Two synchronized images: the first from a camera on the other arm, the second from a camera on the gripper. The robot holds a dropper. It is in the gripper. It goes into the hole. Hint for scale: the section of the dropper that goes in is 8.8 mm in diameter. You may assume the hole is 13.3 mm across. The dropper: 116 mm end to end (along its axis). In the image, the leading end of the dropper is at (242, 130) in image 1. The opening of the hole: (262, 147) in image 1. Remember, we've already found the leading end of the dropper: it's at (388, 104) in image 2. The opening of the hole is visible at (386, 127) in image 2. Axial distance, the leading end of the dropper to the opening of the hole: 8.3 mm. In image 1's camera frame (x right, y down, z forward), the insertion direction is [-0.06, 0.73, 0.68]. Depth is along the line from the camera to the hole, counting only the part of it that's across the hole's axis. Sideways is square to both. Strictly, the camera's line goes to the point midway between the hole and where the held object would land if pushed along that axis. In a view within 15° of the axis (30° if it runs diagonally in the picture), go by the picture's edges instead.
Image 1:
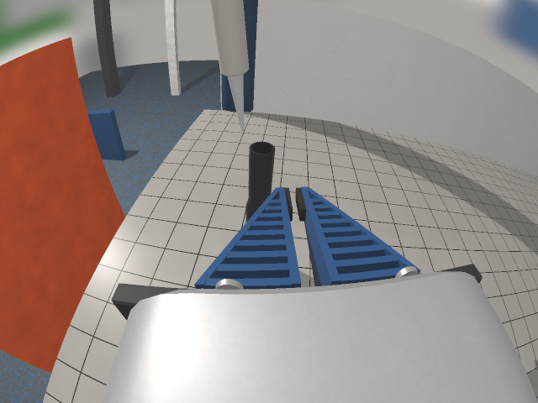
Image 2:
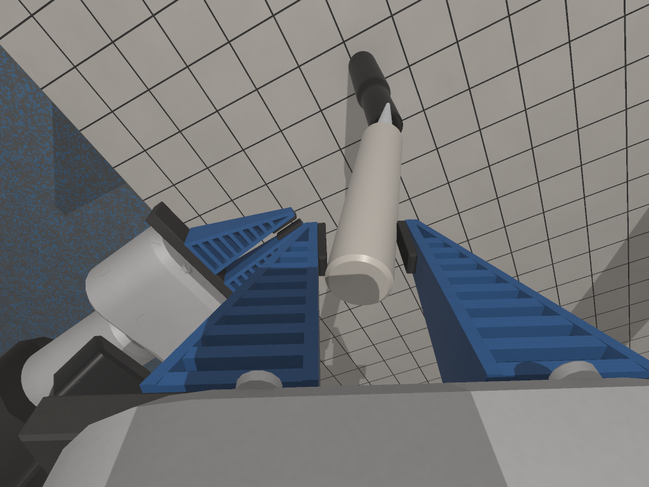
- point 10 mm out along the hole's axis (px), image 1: (263, 133)
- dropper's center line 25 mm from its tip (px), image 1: (238, 95)
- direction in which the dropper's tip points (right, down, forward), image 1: [0.04, 0.60, 0.80]
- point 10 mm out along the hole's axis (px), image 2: (389, 135)
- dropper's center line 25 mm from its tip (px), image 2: (384, 125)
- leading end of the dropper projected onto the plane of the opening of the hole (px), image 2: (385, 98)
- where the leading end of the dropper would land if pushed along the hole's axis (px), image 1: (242, 142)
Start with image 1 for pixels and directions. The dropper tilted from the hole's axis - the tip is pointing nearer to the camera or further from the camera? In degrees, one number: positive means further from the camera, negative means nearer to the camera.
10
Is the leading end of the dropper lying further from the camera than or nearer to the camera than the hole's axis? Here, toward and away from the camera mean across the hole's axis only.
further
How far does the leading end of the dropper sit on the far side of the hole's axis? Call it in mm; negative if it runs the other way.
6.1
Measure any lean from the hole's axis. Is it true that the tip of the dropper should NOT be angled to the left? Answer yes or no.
no
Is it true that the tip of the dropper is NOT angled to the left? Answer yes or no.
yes
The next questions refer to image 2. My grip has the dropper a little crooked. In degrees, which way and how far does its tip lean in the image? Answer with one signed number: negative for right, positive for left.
-11°
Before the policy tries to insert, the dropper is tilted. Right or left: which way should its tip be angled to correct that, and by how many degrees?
Left, 11 degrees
